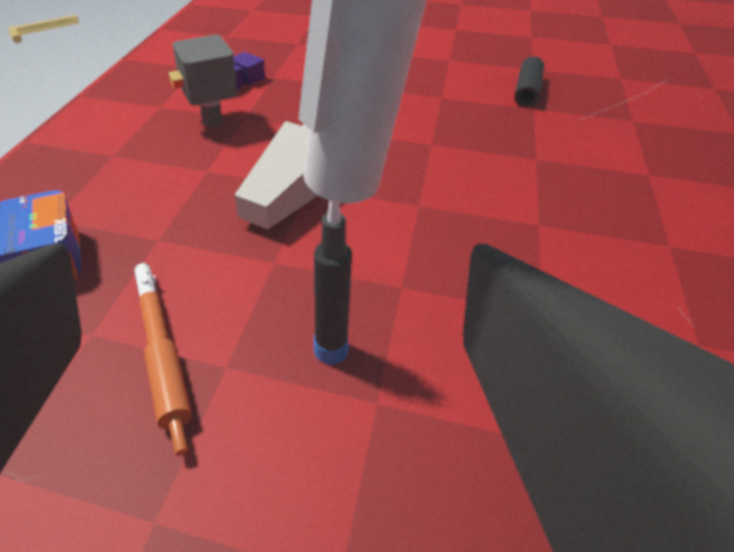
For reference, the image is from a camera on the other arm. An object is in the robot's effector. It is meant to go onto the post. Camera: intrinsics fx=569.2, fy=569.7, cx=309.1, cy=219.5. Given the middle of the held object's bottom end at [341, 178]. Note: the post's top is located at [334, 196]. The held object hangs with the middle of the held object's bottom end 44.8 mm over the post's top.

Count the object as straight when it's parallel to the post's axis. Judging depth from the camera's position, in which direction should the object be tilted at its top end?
Away from the camera's position
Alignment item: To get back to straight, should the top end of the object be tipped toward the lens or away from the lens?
The top end should be tipped 3.2° away from the lens.
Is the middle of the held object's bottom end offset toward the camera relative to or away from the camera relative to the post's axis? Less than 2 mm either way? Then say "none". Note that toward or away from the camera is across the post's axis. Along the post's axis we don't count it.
toward
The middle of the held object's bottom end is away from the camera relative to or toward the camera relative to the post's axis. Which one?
toward
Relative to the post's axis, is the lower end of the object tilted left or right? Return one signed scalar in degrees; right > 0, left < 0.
-7.0
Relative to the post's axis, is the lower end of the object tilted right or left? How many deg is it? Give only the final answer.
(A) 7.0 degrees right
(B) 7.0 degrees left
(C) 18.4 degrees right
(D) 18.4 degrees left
B
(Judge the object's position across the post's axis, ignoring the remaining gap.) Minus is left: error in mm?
1 mm
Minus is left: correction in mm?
-1 mm
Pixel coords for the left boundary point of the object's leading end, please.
[303, 174]
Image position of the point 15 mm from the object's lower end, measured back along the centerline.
[358, 92]
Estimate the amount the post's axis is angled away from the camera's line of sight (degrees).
51.9
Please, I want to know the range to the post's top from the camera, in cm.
15.6 cm
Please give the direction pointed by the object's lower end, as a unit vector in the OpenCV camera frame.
[-0.11, 0.71, 0.69]
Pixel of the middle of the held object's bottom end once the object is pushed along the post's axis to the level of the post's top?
[335, 357]
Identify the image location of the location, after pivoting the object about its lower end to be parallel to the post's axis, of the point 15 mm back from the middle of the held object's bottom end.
[344, 88]
